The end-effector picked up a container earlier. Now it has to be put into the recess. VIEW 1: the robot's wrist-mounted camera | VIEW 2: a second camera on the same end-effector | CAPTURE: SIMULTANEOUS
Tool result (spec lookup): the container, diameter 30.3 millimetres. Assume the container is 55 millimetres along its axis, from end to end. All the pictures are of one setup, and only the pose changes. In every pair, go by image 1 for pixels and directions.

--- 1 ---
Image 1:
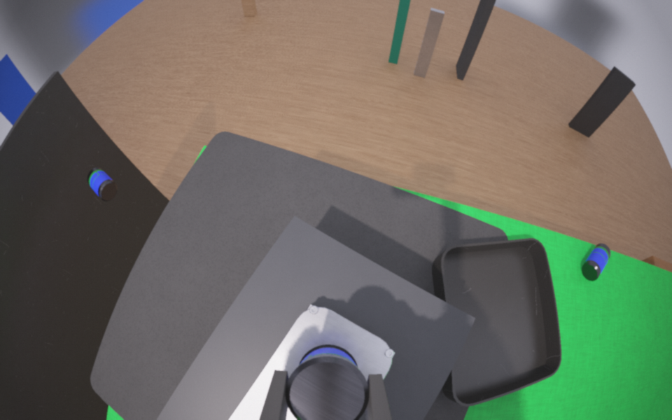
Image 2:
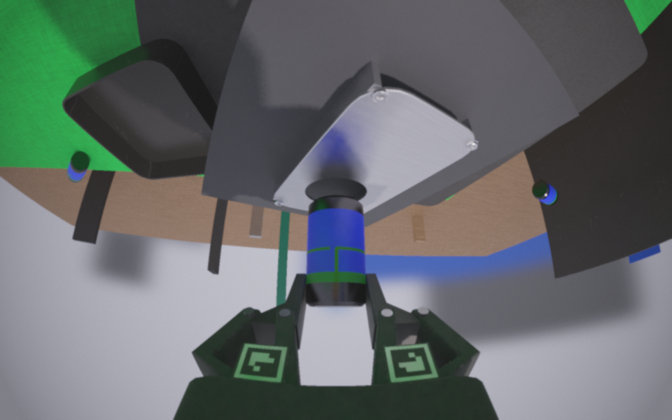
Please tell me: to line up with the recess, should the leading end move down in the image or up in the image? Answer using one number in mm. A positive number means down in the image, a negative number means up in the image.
1.2
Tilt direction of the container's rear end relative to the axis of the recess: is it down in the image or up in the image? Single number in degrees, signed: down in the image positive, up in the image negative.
0
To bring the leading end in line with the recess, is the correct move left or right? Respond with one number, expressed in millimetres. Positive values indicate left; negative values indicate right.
0.1

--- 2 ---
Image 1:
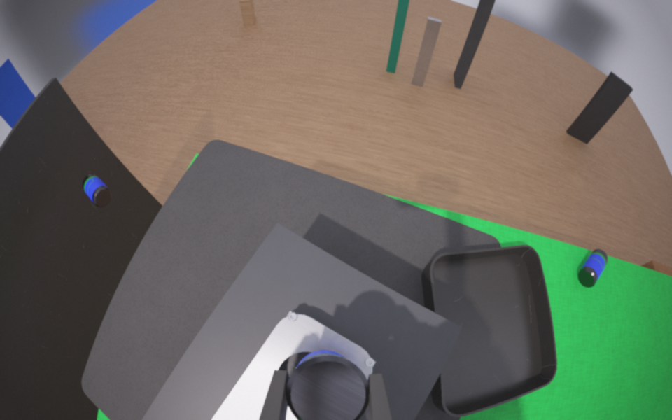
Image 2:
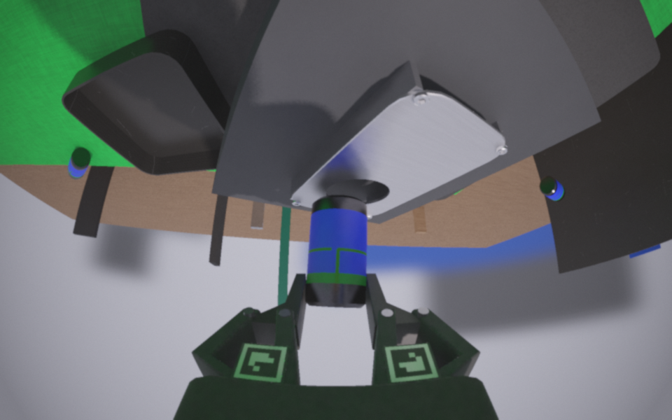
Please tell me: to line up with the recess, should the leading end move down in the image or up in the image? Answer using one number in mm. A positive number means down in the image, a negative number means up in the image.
4.0
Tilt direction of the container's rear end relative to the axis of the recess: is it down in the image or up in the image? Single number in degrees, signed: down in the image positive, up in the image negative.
0
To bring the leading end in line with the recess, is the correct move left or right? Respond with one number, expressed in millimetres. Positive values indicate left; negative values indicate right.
9.8

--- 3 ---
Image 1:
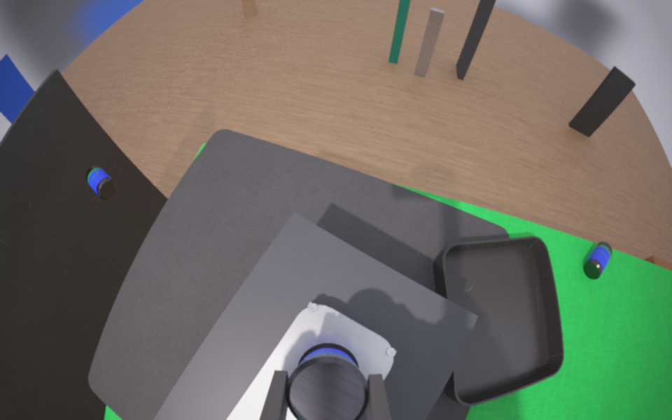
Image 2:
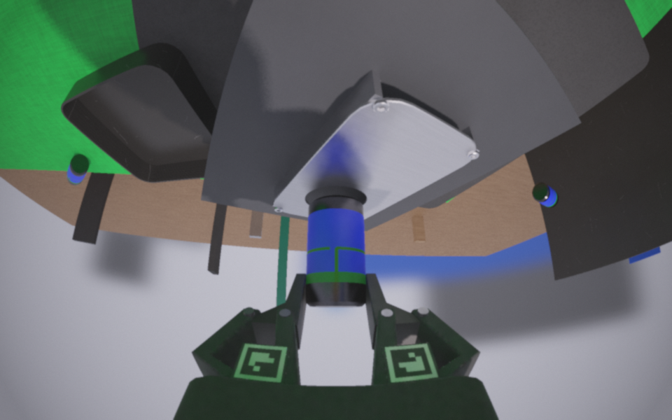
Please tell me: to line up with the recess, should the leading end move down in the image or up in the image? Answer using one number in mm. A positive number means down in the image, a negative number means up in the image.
0.0
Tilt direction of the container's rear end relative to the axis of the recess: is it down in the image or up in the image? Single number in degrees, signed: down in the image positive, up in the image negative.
0
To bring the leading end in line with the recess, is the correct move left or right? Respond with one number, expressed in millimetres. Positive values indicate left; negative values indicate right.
0.0

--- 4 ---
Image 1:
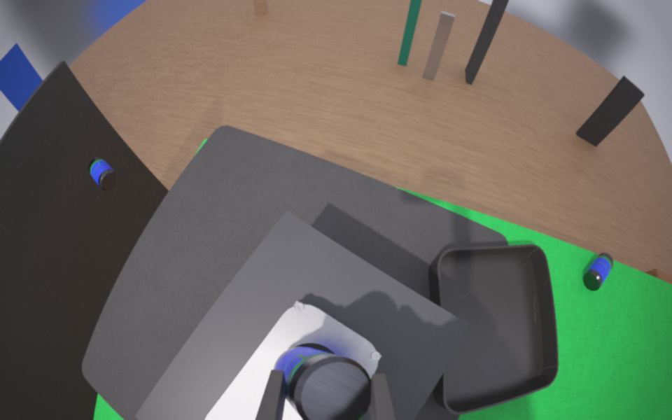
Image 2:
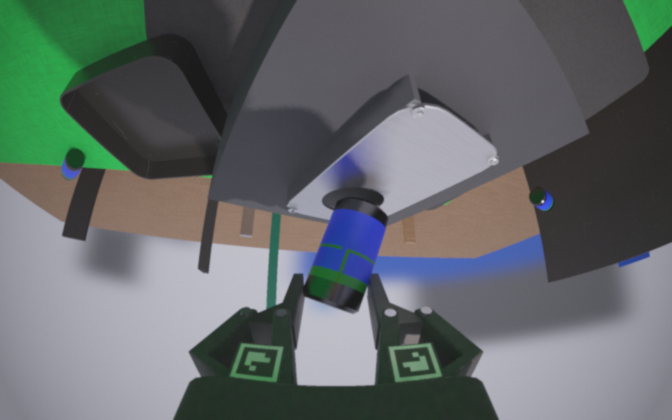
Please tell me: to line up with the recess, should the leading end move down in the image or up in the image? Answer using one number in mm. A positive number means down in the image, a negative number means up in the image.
0.5
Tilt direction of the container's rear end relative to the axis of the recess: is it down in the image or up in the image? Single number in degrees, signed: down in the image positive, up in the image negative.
0
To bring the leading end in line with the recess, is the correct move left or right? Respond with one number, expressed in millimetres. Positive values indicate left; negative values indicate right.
-5.5
